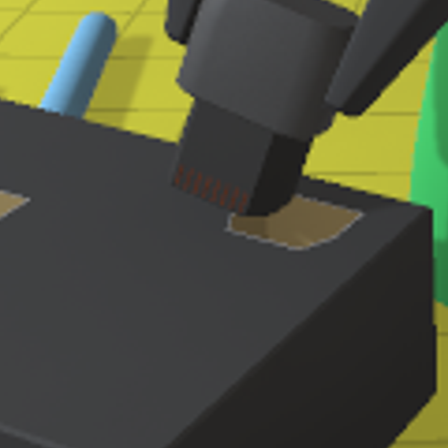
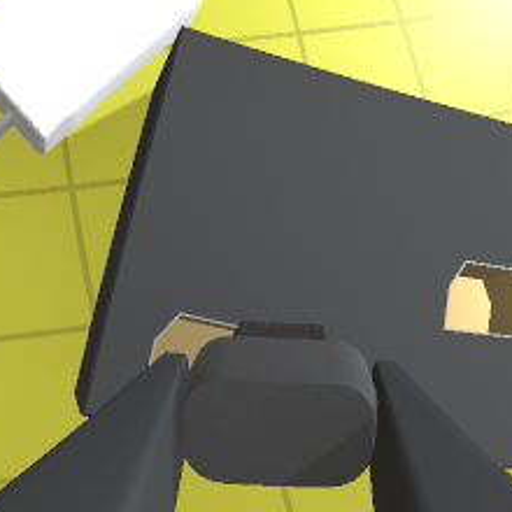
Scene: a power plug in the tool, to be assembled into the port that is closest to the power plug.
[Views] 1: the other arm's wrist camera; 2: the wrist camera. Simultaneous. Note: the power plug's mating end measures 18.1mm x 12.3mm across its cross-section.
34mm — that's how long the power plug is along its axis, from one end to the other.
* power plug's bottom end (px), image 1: [224, 191]
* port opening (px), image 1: [288, 219]
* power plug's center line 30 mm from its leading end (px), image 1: [283, 20]
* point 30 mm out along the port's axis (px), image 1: [274, 48]
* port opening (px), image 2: [212, 361]
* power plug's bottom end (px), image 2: [280, 358]
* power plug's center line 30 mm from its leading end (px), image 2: [278, 424]
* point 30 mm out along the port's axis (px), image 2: [263, 372]
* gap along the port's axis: 4.2 mm
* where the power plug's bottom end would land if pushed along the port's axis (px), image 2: [273, 357]
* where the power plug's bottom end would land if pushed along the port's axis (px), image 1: [226, 213]
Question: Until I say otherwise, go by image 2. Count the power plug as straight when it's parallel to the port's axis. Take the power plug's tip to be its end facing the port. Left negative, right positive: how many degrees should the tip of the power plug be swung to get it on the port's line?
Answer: -17°
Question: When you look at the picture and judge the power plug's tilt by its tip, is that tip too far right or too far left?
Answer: The tip is too far right.
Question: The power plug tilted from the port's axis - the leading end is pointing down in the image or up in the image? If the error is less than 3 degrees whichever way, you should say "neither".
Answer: up
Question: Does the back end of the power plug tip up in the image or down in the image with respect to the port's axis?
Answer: down
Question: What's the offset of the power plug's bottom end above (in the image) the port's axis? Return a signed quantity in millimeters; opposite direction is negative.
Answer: 0.9
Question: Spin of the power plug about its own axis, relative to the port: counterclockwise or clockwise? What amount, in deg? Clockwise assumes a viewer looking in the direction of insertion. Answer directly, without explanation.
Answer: counterclockwise, 11 degrees
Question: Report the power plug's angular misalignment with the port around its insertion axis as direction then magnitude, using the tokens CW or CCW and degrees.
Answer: CCW 11
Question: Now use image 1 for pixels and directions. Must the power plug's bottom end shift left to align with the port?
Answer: no
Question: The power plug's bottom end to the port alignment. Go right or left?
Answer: right
